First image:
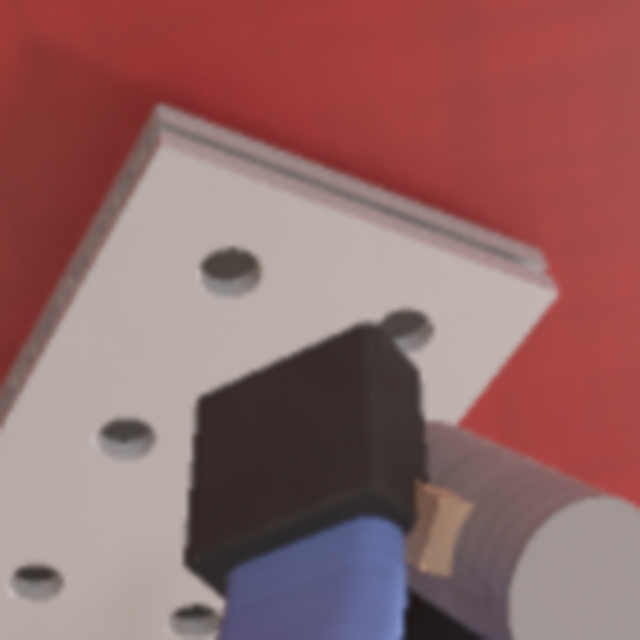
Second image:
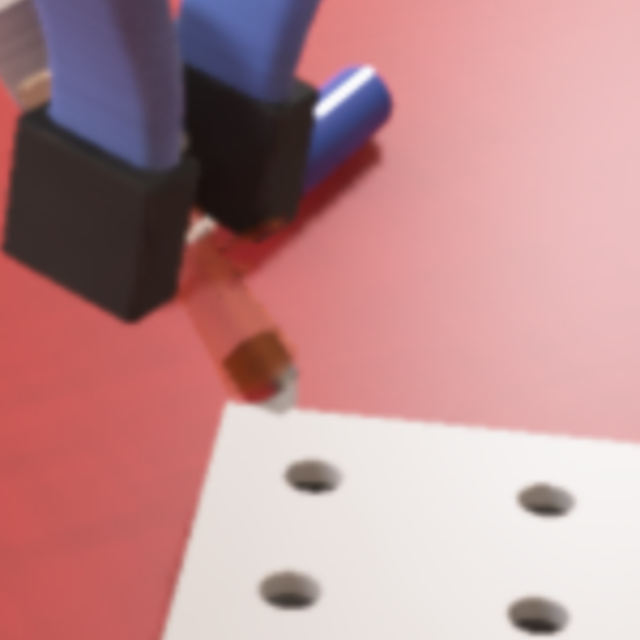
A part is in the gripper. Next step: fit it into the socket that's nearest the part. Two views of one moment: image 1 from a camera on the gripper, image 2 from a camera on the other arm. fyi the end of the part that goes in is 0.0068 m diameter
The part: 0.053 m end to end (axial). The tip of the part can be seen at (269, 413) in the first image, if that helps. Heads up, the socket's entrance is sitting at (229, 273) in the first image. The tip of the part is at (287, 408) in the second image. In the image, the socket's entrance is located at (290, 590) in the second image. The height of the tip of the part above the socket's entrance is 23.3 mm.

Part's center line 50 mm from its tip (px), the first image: (562, 576)
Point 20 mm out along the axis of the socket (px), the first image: (244, 396)
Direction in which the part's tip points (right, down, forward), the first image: [-0.43, -0.10, 0.90]
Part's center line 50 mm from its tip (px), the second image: (33, 14)
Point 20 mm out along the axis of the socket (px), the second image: (297, 442)
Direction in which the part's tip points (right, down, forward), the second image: [0.48, 0.79, 0.38]
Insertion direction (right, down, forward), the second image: [-0.08, 0.84, 0.54]
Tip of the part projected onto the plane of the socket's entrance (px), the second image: (278, 580)
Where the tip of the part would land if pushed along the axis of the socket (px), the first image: (249, 268)

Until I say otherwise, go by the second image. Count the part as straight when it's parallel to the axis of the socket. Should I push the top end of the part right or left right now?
Right

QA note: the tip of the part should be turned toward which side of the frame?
Left

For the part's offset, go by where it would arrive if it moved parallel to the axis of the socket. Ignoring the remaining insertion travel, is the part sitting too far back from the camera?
Yes.

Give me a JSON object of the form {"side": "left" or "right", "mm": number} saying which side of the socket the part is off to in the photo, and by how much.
{"side": "left", "mm": 1.4}

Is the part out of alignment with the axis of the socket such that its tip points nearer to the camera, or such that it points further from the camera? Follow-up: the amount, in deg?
Nearer, 9 degrees

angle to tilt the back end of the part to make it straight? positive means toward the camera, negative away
+9°
